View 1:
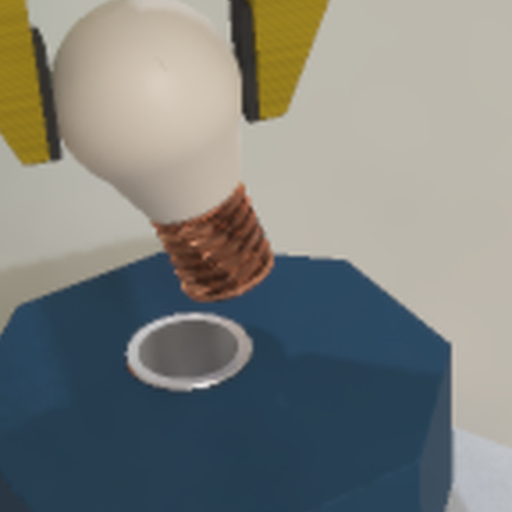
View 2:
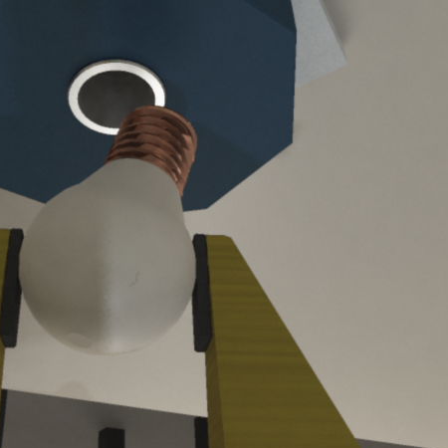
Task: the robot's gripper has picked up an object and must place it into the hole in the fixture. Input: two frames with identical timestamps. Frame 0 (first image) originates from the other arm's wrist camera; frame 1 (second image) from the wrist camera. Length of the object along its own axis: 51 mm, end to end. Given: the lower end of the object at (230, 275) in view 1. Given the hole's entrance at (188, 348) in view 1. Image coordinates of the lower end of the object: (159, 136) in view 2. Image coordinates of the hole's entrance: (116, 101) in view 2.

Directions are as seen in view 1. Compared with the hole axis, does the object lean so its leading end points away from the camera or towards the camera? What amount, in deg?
towards, 4°

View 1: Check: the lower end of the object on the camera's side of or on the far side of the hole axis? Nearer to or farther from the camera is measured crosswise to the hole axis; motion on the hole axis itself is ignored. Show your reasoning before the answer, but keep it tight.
View 1: leading end at (230, 275), hole at (188, 348)
View 2: leading end at (159, 136), hole at (116, 101)
Let g be the gap along the axis, d the offset away from view 1's camera, and s the offset to the right in view 1
s ≈ 8.5 mm
In view 1 it looks 11.7 mm out along the axis: 0.81 g + 0.58 d - 0.01 s = 11.7
In view 2 it looks 6.8 mm out along the axis: 0.7 g - 0.7 d + 0.15 s = 6.8
Solving: g = 11.8 mm, d = 3.9 mm
=> far side

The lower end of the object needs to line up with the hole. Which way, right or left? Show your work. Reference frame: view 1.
Leading end at (230, 275), hole at (188, 348)
Gap along the axis ≈ 11.7 mm
Pushed straight in, it lands at (236, 331)
Its miss has a component of 49.3 px right
Scale that way ≈ 5.78 px/mm
Offset = 49.3 / 5.78 = 8.5 mm
=> left

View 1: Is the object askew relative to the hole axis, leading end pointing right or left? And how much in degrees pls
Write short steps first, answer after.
Leading end at (230, 275)
50 mm back along its center line: (110, 17)
If it were straight, that would be at (206, 3)
The difference has a component of 96.7 px left
At about 6.49 px/mm, that's 96.7 / 6.49 = 14.9 mm
Its rear end leans asin(14.9 / 50) = 17° that way, so its leading end points right
=> right, 17°

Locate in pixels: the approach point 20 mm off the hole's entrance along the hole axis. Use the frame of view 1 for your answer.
(177, 250)

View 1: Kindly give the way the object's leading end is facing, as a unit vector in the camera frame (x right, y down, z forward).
[0.34, 0.74, 0.58]

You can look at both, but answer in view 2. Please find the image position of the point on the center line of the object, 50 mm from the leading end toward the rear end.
(82, 333)

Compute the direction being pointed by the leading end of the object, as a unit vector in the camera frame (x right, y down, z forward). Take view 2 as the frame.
[0.28, -0.79, 0.55]

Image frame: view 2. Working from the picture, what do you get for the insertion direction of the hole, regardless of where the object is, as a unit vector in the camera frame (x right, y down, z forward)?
[0.01, -0.89, 0.46]

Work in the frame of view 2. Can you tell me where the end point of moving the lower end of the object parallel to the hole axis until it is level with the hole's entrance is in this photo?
(158, 95)
